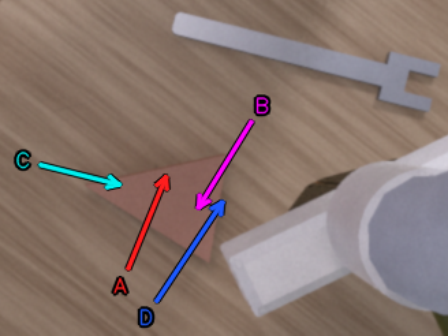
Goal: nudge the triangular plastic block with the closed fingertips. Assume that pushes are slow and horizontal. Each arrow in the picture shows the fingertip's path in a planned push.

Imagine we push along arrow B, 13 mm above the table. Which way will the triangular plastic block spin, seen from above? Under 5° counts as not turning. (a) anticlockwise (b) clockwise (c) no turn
b
